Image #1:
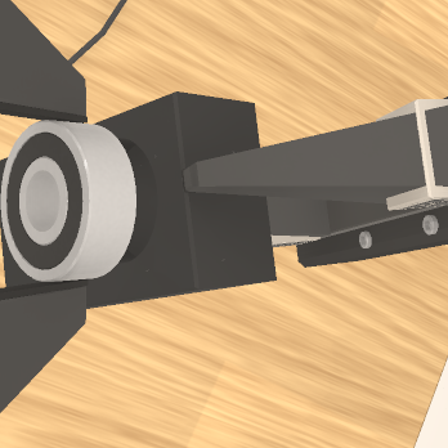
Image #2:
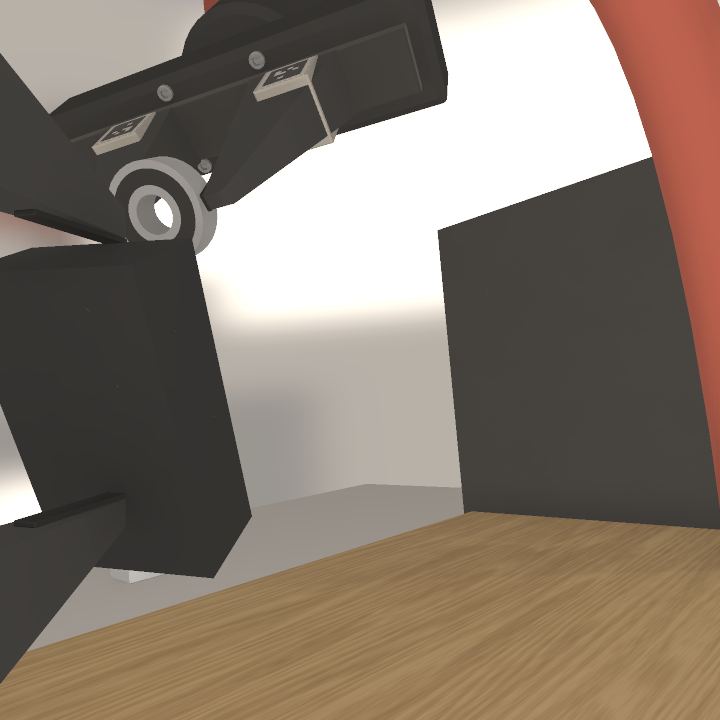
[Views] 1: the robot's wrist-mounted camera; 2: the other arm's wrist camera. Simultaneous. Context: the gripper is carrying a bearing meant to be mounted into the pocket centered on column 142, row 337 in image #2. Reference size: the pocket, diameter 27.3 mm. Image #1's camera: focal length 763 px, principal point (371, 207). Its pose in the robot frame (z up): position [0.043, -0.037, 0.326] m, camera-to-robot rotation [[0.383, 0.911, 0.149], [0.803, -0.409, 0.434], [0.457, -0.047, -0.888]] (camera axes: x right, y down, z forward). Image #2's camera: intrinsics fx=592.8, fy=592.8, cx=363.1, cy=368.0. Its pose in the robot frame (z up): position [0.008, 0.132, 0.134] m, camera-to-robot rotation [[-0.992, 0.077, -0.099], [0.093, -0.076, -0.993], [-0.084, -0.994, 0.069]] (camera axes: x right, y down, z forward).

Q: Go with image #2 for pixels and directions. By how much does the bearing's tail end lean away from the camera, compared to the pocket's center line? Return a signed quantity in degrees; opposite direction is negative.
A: -0.4
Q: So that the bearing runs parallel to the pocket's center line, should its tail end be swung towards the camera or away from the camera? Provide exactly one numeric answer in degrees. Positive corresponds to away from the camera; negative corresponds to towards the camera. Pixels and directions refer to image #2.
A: 0.4
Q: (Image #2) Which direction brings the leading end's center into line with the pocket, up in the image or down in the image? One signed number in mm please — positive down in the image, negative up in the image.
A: 24.2
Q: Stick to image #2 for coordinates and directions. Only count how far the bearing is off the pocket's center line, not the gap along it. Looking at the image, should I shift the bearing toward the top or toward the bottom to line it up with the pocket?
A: Shift it toward the bottom of the image.
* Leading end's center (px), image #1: (88, 201)
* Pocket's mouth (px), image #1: (116, 200)
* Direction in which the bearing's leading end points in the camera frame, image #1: [0.59, 0.00, 0.81]
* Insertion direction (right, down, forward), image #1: [0.59, -0.01, 0.81]
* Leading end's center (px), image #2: (154, 214)
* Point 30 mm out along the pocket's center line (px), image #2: (202, 298)
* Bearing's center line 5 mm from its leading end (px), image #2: (164, 211)
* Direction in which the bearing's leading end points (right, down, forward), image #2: [-0.23, 0.41, -0.88]
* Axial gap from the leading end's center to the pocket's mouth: 23.3 mm
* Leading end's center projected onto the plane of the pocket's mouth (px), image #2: (97, 234)
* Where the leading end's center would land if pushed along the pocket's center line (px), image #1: (193, 201)
